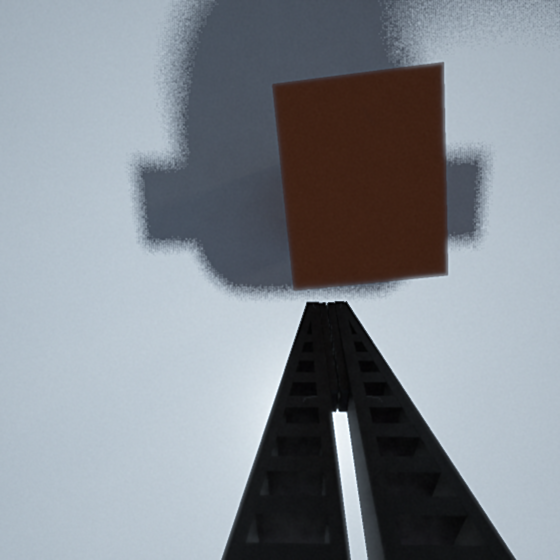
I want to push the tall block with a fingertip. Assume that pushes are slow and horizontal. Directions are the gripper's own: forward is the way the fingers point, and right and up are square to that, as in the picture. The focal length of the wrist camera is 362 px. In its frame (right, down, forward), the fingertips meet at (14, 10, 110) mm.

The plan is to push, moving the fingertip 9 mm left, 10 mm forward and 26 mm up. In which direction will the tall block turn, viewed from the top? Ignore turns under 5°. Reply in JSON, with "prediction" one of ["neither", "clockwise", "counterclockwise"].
{"prediction": "clockwise"}
